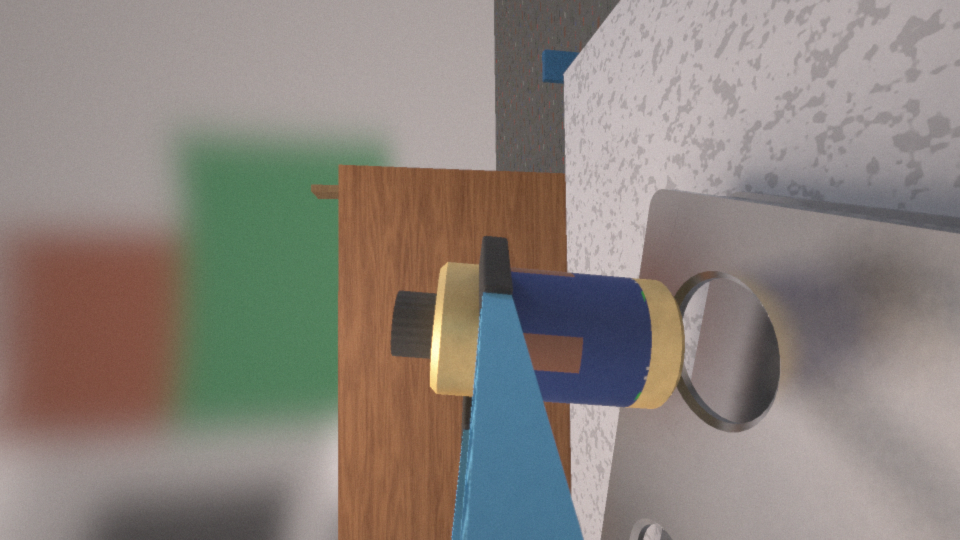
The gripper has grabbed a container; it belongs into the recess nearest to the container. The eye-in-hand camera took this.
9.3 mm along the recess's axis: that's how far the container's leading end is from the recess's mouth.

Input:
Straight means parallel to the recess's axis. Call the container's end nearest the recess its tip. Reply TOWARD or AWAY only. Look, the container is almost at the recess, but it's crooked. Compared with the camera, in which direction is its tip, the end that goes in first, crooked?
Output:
TOWARD
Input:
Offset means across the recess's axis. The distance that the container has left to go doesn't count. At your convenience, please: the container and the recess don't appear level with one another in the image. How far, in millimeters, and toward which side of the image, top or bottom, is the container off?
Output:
Toward the top, 2 mm
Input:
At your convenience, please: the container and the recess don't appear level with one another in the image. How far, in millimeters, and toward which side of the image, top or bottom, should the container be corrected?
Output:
Toward the bottom, 2 mm
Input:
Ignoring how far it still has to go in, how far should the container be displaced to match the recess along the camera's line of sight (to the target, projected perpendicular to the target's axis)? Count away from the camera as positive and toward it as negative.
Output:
-14 mm
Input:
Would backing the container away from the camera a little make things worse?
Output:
Yes
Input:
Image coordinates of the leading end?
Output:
(654, 343)
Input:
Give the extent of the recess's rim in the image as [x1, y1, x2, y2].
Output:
[669, 278, 772, 424]
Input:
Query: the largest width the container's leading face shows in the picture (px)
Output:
115
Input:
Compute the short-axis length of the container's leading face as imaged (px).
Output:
54
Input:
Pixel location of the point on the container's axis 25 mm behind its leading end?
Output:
(575, 337)
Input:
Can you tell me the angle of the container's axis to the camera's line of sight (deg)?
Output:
64
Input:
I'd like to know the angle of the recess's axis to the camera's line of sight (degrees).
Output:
52
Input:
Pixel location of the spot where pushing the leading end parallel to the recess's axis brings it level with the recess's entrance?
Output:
(681, 342)
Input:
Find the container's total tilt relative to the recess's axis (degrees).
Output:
9
